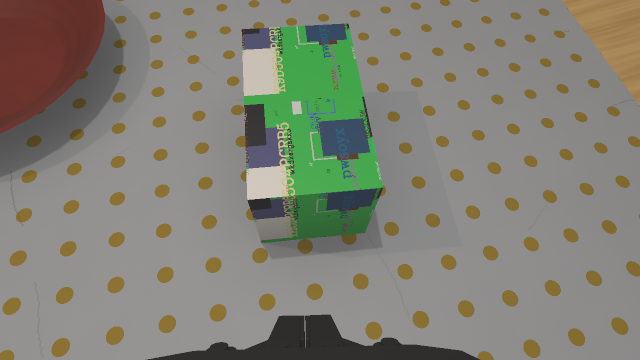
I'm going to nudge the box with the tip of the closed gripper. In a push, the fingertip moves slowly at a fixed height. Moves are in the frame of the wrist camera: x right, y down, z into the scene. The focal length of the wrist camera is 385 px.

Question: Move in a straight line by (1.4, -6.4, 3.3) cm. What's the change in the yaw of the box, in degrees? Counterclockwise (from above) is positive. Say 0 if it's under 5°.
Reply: 9

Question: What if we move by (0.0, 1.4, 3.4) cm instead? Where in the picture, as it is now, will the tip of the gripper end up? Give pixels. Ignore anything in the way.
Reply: (308, 331)

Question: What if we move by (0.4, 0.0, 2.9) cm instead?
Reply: (316, 302)

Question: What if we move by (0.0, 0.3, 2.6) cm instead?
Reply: (307, 311)
